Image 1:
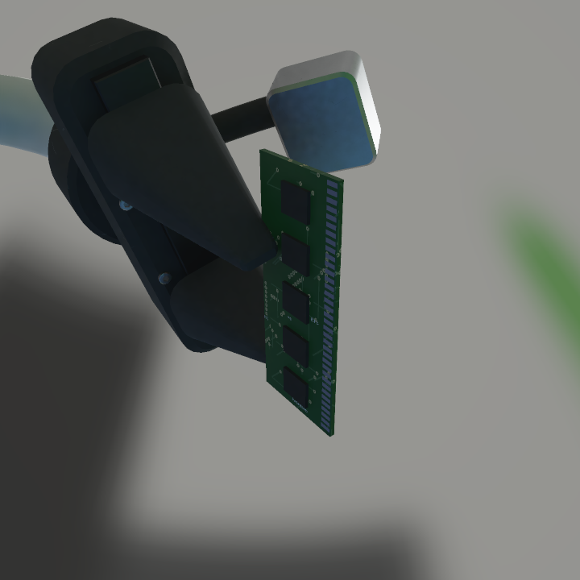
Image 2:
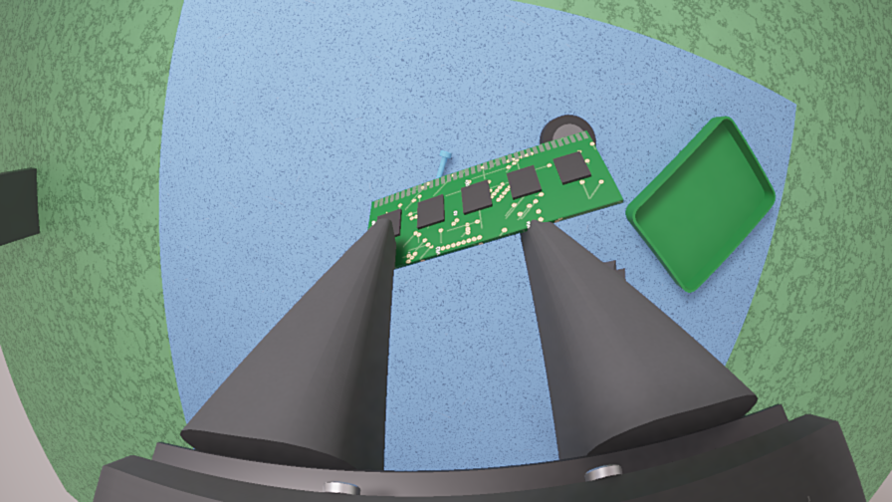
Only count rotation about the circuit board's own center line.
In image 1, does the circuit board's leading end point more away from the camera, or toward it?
Toward
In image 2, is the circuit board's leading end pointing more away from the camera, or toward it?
Away
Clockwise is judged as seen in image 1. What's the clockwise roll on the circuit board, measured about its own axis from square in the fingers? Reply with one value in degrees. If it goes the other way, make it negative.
18.5
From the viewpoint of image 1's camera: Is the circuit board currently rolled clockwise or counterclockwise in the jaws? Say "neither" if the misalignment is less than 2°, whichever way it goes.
Clockwise
